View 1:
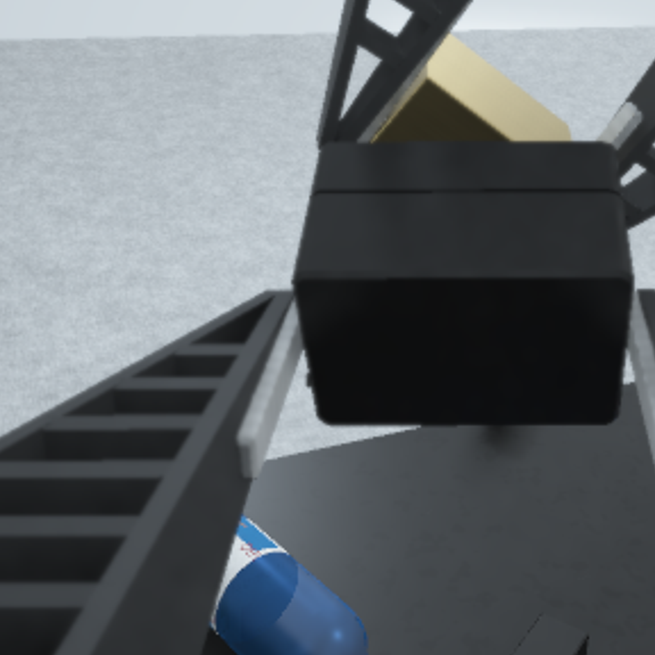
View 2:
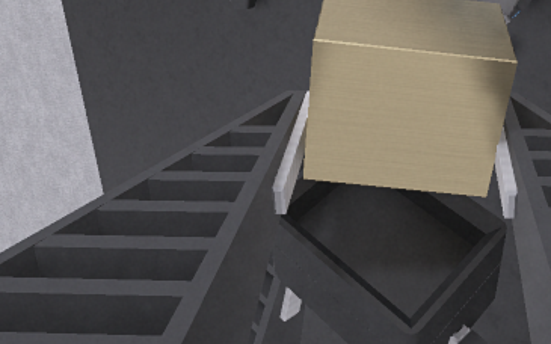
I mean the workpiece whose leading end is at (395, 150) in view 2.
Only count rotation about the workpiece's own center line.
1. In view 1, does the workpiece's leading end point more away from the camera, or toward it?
Toward
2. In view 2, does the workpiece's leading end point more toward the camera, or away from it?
Away
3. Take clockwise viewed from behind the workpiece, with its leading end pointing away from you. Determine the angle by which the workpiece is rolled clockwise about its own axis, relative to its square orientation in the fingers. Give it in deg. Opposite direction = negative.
-2
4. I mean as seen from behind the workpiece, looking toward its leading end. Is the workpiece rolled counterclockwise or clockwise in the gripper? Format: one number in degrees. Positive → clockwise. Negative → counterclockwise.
-2
